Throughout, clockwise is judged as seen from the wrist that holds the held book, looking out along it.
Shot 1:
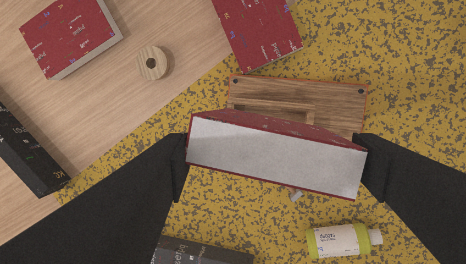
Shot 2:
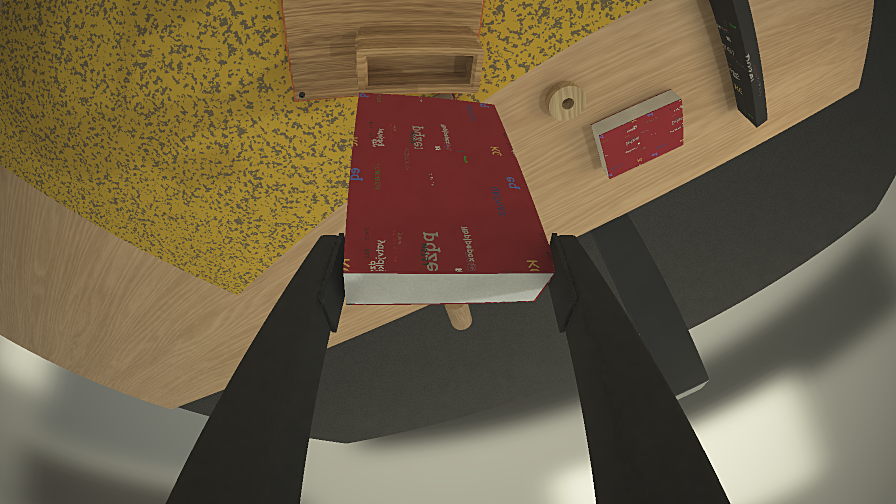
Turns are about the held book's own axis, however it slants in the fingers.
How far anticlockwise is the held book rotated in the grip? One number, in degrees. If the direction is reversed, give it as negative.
-11.1
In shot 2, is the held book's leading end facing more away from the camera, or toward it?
away
